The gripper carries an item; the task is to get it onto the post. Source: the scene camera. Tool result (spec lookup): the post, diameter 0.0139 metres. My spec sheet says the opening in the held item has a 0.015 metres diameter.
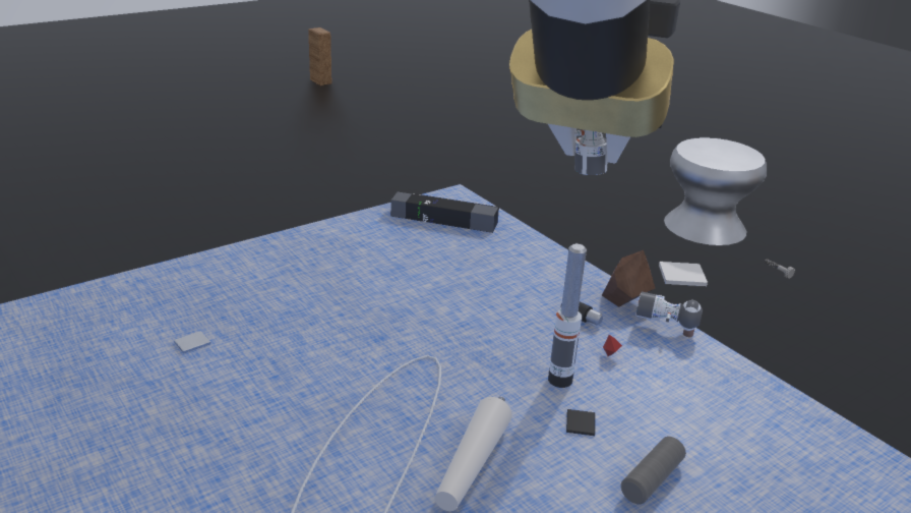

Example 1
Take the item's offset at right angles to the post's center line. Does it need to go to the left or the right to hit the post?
left

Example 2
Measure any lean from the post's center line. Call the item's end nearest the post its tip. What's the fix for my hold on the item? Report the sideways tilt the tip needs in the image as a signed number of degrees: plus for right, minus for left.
-5°

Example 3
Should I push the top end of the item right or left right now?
Right

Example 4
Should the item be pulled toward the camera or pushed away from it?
pushed
